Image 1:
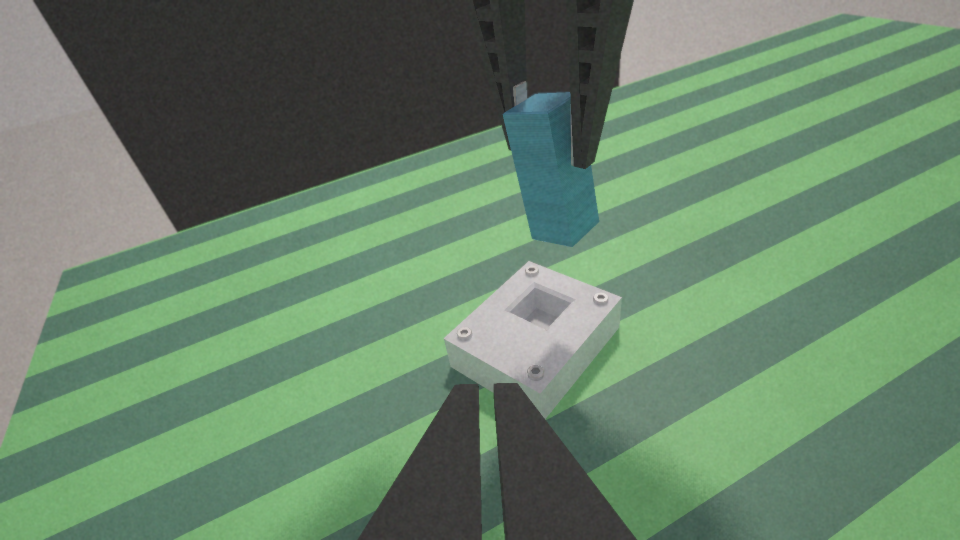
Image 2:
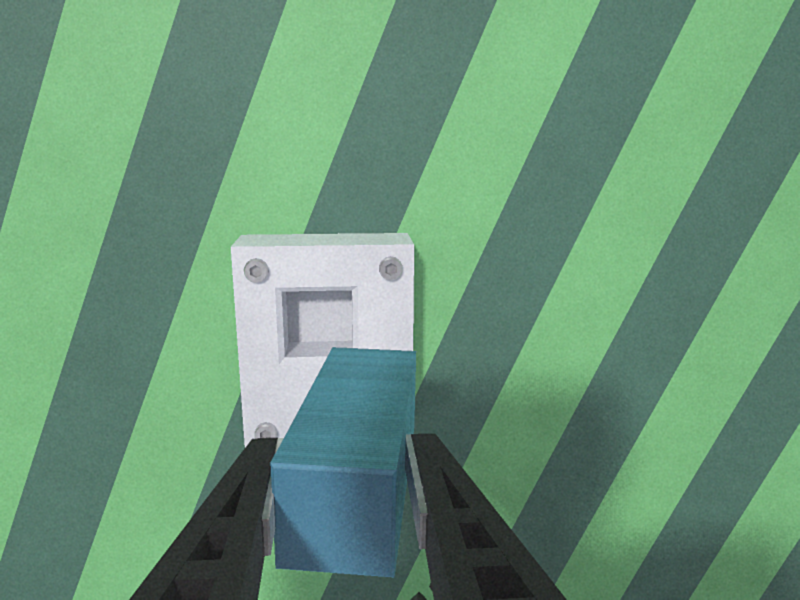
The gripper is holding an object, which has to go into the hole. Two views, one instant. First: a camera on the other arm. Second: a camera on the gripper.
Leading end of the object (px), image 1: [565, 231]
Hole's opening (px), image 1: [540, 305]
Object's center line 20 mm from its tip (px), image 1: [554, 173]
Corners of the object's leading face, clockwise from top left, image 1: [534, 239], [559, 217], [597, 223], [572, 247]
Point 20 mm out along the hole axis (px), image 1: [537, 263]
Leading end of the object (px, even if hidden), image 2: [374, 386]
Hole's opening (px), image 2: [317, 326]
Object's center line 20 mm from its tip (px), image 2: [358, 440]
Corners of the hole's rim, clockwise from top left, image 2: [280, 293], [352, 291], [353, 357], [284, 359]
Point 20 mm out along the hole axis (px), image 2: [314, 356]
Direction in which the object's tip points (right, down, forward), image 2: [0.08, -0.28, 0.96]
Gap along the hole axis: 37.3 mm
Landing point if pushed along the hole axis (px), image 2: [366, 324]
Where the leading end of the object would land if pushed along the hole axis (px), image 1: [567, 316]
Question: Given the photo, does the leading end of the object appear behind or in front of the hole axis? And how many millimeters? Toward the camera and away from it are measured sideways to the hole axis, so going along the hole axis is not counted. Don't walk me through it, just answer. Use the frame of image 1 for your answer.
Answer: 6.6 mm in front
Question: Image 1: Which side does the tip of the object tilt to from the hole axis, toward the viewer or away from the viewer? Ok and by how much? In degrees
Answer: 5.5 degrees toward
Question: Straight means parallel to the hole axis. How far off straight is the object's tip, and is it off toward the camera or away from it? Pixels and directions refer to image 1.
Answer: 5.5°, toward the camera
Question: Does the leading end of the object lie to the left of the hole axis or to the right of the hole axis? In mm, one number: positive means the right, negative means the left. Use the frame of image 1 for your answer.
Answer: +9.7
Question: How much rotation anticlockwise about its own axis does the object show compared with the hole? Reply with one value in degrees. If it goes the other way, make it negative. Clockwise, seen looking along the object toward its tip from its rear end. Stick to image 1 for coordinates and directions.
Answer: -0.7
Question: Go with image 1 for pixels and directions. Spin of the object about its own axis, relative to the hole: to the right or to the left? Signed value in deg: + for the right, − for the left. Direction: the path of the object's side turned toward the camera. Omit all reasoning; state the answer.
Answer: -0.7
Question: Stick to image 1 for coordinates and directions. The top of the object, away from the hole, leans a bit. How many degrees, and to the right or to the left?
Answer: 8.1° to the left
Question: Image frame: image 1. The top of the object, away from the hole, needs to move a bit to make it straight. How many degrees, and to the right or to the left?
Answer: 8.1° to the right
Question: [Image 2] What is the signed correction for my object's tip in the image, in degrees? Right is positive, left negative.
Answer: -9.8°
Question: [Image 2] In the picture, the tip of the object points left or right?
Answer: right
